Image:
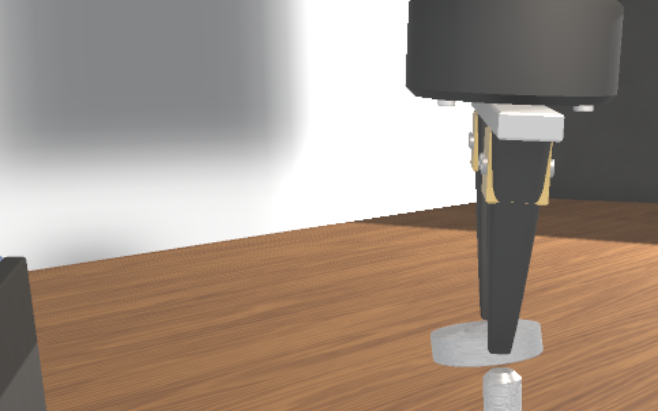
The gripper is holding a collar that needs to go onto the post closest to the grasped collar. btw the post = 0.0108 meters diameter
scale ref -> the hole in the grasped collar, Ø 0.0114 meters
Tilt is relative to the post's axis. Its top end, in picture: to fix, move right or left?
right

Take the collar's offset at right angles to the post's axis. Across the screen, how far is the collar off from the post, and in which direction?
3.8 mm to the left

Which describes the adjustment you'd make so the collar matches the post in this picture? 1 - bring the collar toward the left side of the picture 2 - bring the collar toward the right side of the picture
2

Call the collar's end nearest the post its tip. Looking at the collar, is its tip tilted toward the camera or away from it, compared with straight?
toward

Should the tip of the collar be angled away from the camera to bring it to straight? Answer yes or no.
yes
